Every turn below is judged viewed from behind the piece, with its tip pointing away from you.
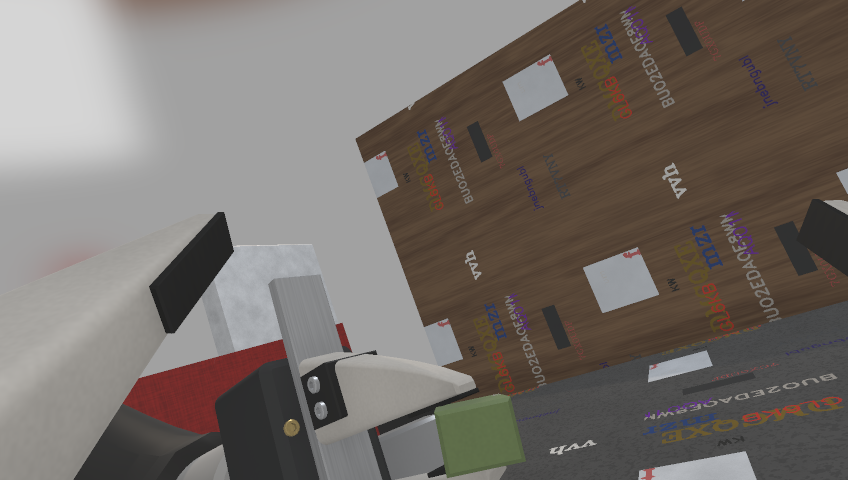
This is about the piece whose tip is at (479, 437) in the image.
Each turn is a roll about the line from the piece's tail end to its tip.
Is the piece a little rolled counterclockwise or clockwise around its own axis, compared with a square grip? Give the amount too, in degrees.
Counterclockwise, 9°
